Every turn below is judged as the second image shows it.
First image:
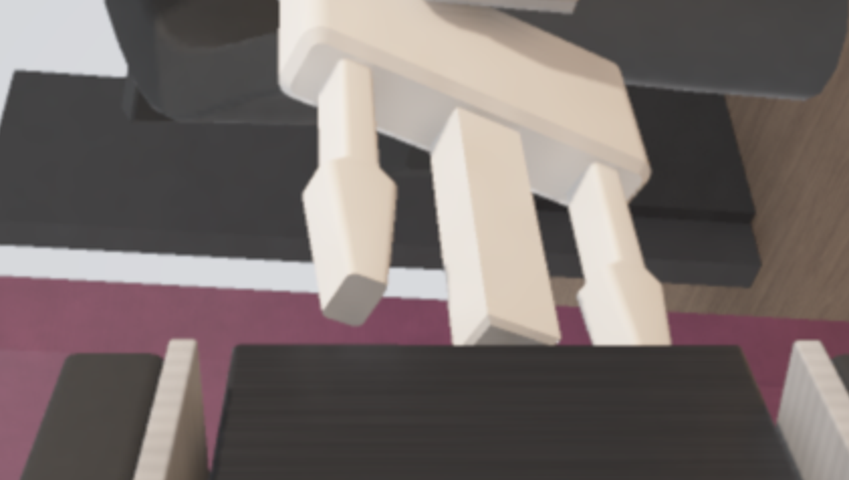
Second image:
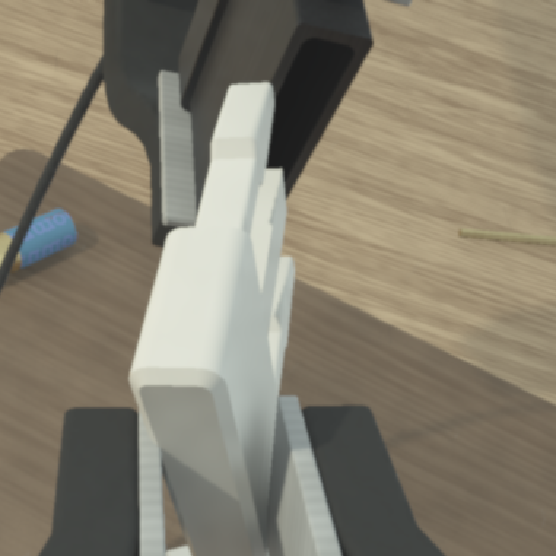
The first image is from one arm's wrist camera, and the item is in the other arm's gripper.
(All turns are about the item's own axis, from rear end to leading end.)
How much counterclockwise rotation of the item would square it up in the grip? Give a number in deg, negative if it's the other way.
-12.7
